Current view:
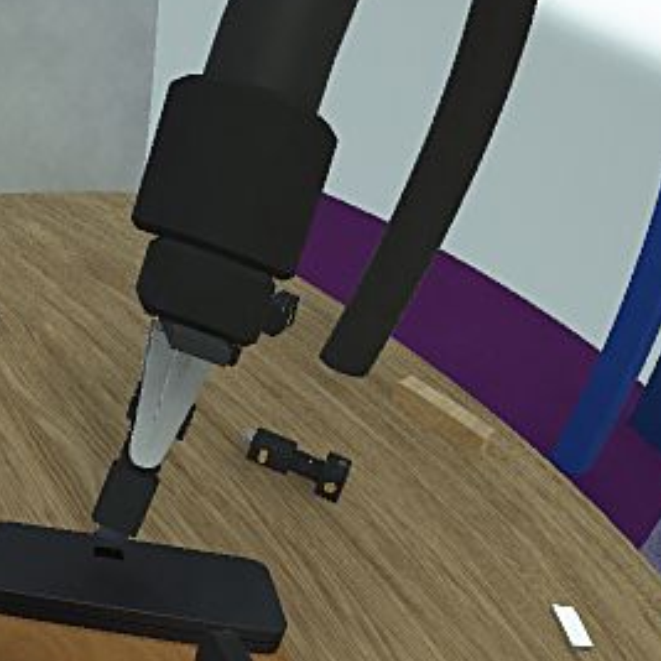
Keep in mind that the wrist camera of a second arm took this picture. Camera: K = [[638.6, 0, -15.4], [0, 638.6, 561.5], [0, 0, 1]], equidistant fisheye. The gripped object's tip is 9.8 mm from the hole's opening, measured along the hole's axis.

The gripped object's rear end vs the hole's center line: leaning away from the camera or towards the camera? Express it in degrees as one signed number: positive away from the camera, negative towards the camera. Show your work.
If it were straight, the gripped object would be seen about 63° from end-on
It's seen about 73° from end-on
Its rear end leans 73 - 63 = 10° away from the camera, so its leading end points towards the camera
Final answer: 10

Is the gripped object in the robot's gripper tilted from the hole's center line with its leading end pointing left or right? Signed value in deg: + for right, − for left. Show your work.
Leading end at (108, 537)
30 mm back along its center line: (137, 468)
If it were straight, that would be at (120, 467)
The difference has a component of 17.1 px right
At about 2.63 px/mm, that's 17.1 / 2.63 = 6.5 mm
Its rear end leans asin(6.5 / 30) = 13° that way, so its leading end points left
Final answer: -13

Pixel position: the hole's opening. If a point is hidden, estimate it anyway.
(108, 552)

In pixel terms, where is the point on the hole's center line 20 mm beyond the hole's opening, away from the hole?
(116, 508)

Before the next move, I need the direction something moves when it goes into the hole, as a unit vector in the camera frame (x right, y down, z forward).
[-0.06, 0.86, 0.51]

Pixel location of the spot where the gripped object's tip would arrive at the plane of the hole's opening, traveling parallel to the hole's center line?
(105, 558)
